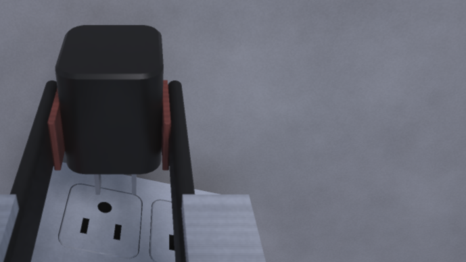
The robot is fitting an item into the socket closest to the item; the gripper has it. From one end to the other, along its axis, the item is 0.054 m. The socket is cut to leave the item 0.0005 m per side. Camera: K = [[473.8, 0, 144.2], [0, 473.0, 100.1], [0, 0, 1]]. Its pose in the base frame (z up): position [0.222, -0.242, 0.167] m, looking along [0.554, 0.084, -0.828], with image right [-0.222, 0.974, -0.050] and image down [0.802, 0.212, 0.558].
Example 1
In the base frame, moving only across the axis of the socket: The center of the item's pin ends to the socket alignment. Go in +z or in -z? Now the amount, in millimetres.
0.7 mm +z
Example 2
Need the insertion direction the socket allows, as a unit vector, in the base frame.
[1.00, 0.00, 0.00]
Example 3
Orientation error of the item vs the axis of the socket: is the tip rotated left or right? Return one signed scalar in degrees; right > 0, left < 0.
13
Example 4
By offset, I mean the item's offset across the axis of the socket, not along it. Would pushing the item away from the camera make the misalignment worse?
Yes
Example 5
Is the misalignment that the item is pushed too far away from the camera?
Yes
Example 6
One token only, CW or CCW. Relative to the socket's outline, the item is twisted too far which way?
CCW
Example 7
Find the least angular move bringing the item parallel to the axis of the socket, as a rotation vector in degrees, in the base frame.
[0, 0, -13]
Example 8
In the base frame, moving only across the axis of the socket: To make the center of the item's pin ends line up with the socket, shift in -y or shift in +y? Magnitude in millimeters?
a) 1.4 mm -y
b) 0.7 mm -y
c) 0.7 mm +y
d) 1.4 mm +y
a
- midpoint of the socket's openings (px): [102, 218]
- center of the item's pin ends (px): [117, 179]
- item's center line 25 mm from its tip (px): [114, 124]
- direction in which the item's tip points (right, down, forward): [0.00, 0.83, 0.56]
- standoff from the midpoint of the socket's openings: 21.3 mm
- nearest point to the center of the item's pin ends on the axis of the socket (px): [113, 179]
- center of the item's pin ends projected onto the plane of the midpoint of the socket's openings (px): [106, 217]
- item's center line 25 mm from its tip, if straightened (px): [131, 126]
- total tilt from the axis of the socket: 13°
